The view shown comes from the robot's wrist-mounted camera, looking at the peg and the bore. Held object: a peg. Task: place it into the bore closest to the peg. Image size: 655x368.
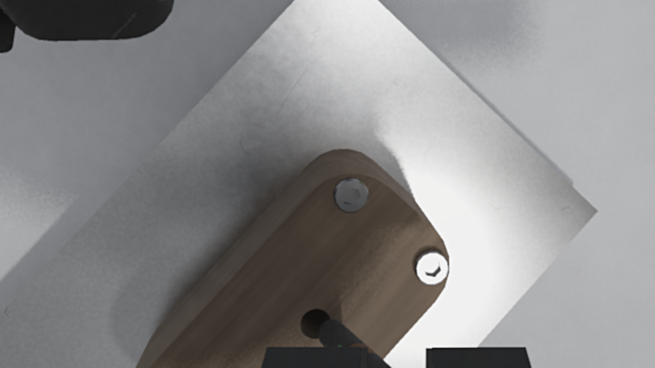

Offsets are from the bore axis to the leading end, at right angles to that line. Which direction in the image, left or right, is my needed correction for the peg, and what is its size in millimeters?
Left, 3 mm

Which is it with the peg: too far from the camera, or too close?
Too far from the camera, 1 mm.

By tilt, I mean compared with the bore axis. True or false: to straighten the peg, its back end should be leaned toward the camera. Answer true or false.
false

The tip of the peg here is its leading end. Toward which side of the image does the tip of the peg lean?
Left
